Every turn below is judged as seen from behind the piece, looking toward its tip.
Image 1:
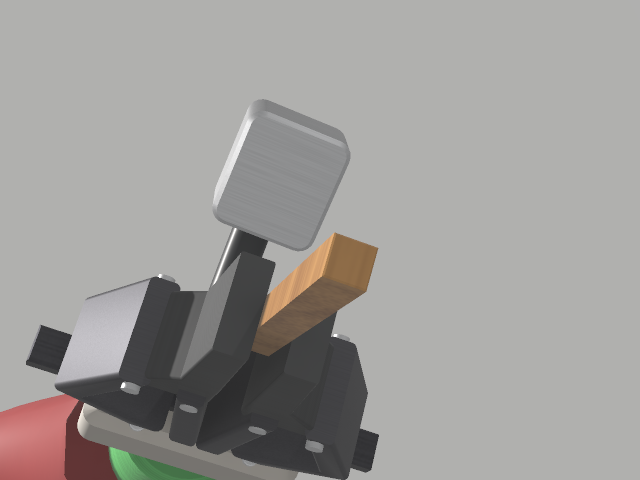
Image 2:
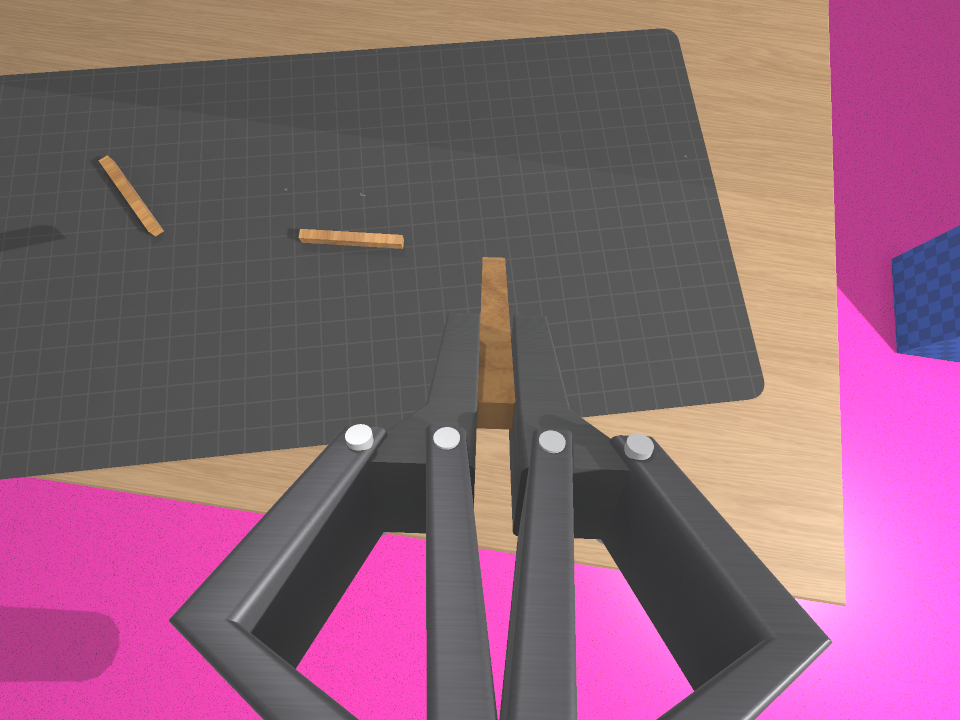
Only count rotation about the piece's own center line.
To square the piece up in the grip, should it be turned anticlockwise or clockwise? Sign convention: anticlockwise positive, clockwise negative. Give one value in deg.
0
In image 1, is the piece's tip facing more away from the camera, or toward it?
Toward
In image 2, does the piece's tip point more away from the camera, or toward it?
Away
